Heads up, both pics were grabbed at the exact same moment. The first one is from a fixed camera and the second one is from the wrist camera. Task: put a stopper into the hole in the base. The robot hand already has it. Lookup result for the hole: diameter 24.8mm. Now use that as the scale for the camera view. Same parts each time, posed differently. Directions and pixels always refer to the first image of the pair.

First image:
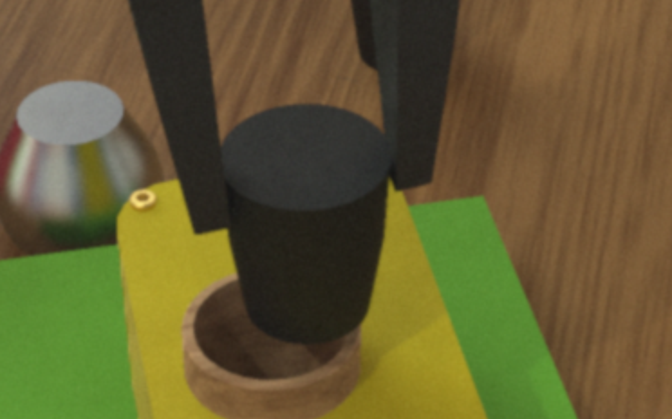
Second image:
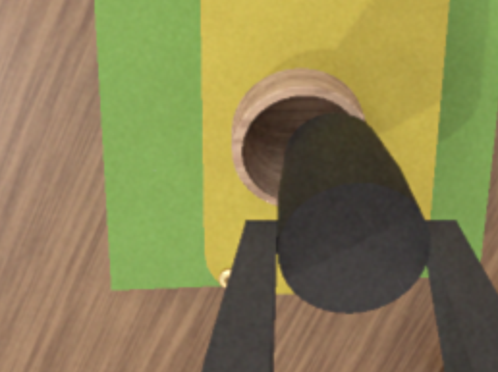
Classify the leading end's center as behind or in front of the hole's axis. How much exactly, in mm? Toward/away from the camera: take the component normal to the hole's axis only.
behind, 1.5 mm
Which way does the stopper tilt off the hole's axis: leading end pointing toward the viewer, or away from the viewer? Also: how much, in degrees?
0°
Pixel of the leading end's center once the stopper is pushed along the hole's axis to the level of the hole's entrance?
(307,318)

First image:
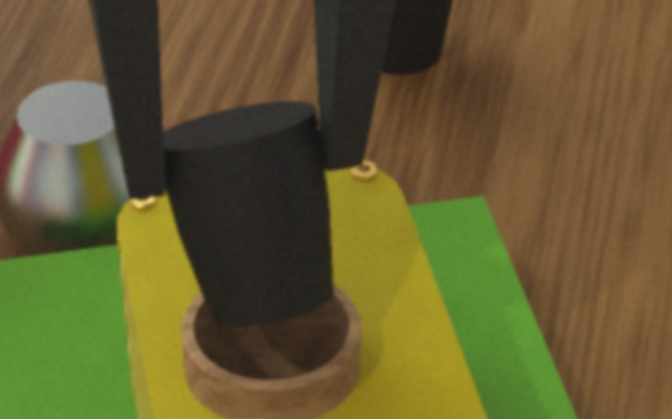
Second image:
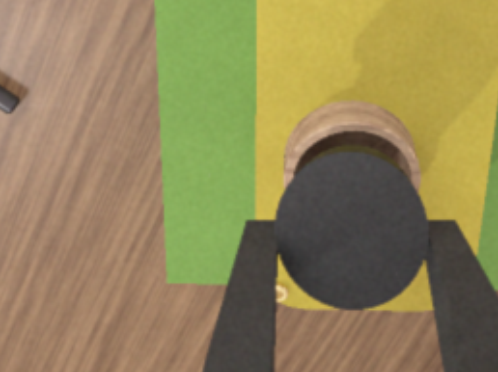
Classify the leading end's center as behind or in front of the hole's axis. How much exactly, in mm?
0.0 mm
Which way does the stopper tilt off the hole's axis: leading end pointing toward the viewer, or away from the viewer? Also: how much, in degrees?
toward, 25°
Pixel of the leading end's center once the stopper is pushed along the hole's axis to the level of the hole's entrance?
(272,325)

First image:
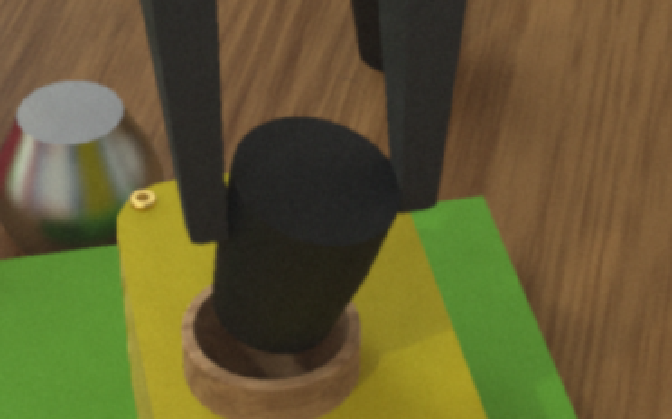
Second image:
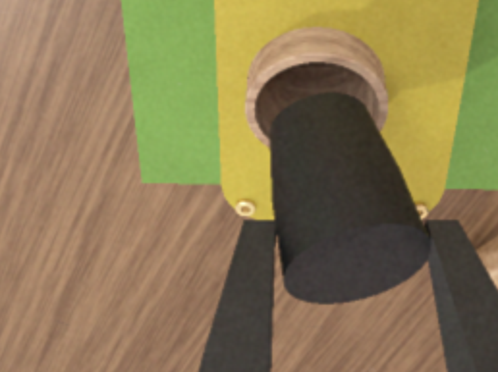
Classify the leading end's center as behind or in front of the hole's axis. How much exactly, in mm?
behind, 0.1 mm
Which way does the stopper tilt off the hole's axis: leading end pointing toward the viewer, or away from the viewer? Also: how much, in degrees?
away, 8°
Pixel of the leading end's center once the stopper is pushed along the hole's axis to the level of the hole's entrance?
(273,324)
